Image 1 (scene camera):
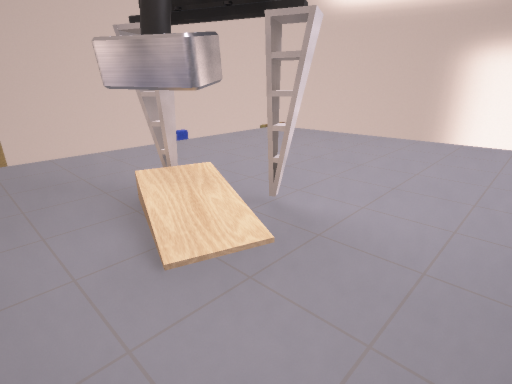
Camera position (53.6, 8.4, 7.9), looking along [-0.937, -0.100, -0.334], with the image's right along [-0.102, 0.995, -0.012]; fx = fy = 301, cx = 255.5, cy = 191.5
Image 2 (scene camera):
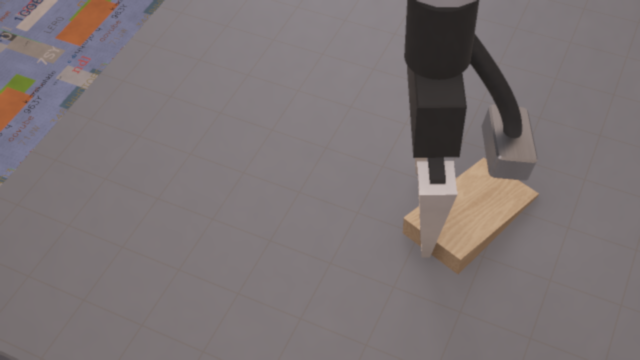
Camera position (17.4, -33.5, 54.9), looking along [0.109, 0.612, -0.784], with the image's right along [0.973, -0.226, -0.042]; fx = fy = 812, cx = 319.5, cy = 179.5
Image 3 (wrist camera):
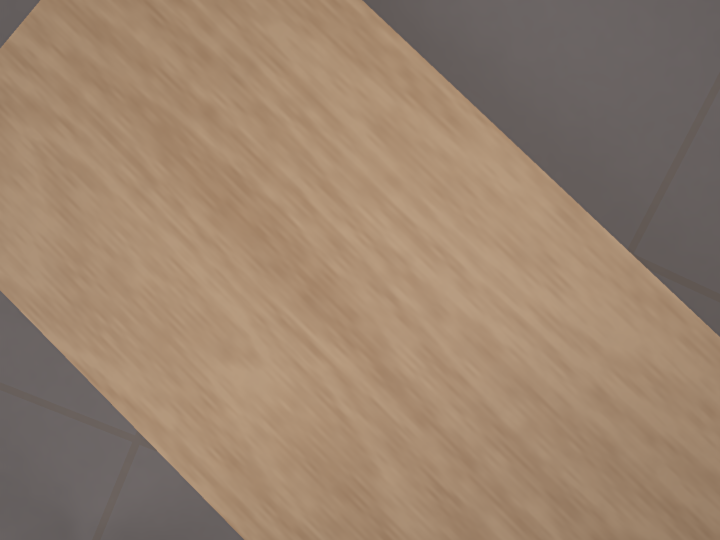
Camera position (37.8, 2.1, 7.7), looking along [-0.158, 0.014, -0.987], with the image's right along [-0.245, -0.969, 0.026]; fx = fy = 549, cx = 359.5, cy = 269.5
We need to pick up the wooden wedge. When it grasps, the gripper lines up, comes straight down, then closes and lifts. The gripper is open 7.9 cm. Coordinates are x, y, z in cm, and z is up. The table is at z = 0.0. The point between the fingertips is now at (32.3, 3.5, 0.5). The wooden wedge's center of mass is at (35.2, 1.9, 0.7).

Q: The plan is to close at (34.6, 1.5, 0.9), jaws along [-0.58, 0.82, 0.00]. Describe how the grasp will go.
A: It's held firmly, and lifts cleanly.
